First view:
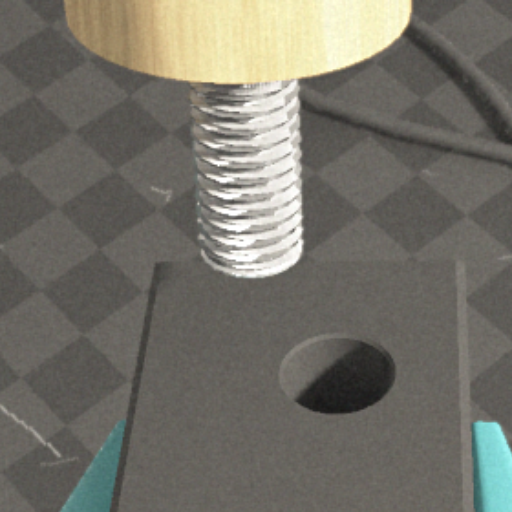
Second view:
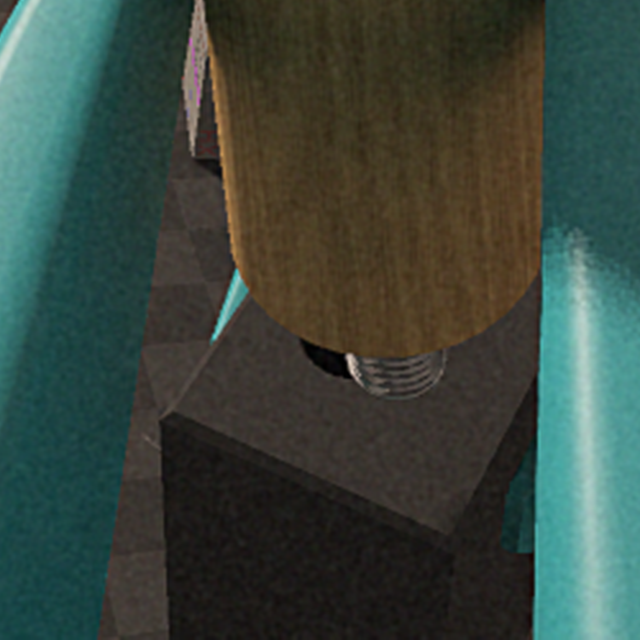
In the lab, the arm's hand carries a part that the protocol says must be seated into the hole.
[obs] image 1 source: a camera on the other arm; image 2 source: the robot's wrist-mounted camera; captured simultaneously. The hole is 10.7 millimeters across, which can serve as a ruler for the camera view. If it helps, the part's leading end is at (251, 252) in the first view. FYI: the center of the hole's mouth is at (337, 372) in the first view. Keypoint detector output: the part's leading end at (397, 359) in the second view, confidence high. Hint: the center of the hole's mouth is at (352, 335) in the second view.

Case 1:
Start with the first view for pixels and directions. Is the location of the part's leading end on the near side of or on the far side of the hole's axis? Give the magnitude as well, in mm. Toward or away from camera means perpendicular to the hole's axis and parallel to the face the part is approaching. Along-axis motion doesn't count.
7.8 mm to the far side

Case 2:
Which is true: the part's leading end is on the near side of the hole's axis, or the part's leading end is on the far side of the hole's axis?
Far side

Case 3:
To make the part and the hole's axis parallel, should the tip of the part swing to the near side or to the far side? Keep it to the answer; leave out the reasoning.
Far side

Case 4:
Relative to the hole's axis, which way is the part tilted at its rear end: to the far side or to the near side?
Far side

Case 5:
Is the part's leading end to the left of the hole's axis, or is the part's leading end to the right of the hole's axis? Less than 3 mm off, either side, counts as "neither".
Left

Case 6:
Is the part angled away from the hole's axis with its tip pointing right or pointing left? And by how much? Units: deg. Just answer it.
3 degrees left
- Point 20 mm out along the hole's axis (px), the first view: (328, 204)
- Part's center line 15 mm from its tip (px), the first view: (244, 105)
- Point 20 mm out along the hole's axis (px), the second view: (360, 210)
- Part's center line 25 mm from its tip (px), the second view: (388, 211)
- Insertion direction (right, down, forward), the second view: [-0.06, 0.76, 0.65]
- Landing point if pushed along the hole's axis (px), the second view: (393, 414)
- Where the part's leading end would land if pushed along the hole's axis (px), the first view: (259, 324)

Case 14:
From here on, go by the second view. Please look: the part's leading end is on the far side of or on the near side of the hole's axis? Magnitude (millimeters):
9.6 mm to the near side

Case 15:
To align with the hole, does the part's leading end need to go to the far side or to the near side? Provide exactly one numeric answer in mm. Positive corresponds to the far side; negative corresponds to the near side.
+9.6

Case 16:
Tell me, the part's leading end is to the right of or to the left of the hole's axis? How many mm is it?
4.8 mm right
